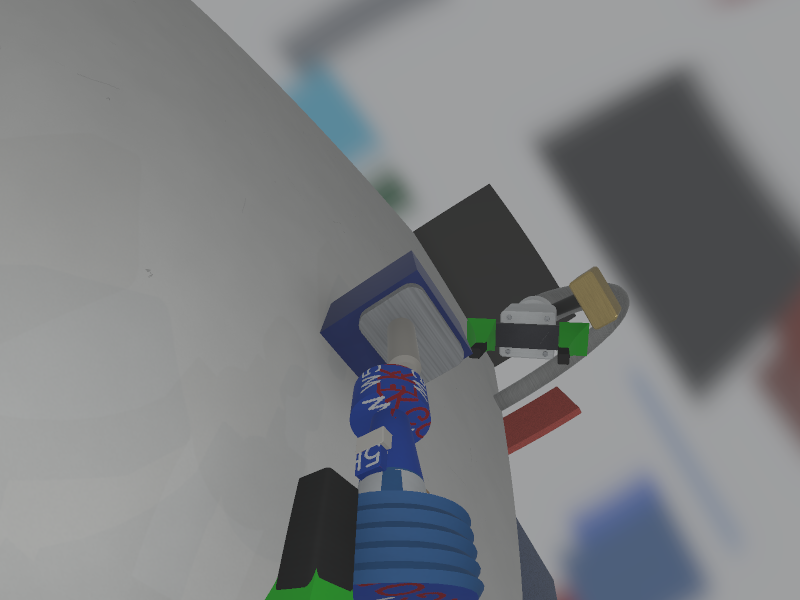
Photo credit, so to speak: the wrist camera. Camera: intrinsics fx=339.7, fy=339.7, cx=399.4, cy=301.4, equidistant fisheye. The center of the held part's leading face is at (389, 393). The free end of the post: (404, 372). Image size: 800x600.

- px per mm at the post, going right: 2.6
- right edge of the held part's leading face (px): (426, 391)
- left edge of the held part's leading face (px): (353, 395)

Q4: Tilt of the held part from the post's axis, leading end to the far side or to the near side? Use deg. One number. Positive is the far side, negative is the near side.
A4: 0
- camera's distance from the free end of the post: 13.3 cm
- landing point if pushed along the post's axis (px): (389, 346)
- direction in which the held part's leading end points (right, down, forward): [-0.03, -0.38, 0.92]
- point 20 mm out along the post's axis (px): (407, 405)

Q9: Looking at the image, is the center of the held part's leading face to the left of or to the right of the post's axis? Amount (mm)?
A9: 5.3 mm left

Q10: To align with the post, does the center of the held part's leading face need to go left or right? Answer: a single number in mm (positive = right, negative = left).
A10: 5.3
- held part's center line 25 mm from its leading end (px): (390, 456)
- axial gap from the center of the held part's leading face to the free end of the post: 28.8 mm
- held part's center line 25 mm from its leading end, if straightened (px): (391, 456)

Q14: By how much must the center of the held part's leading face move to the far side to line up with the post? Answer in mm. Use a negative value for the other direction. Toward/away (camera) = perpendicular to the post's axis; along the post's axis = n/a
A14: 12.1
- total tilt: 0°
